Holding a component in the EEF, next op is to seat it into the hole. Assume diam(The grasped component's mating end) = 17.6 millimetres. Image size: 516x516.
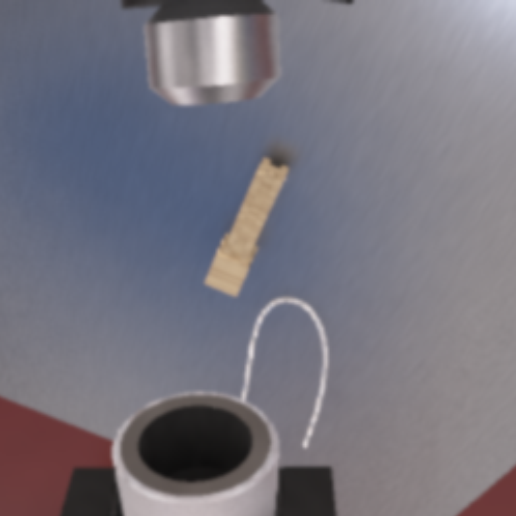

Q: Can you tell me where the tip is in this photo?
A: (216, 98)

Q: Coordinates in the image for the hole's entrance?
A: (195, 441)

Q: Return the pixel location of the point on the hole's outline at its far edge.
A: (194, 405)

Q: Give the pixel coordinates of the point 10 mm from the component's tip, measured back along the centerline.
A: (211, 28)

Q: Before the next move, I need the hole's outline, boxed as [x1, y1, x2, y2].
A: [137, 405, 252, 482]

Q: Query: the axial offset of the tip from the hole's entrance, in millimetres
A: 49 mm

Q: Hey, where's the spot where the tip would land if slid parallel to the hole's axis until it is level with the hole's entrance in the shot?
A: (221, 383)

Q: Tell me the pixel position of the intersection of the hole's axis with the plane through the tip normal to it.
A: (178, 131)

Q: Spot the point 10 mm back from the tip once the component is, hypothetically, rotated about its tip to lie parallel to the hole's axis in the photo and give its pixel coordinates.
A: (216, 28)

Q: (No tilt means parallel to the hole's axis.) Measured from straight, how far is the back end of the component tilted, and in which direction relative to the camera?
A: 9.3°, away from the camera

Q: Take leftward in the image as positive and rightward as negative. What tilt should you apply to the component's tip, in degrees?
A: 3.5°

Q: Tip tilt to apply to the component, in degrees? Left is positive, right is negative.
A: +3.5°

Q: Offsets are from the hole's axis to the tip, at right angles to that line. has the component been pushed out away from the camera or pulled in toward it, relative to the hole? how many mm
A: pushed out away from the camera, 15 mm
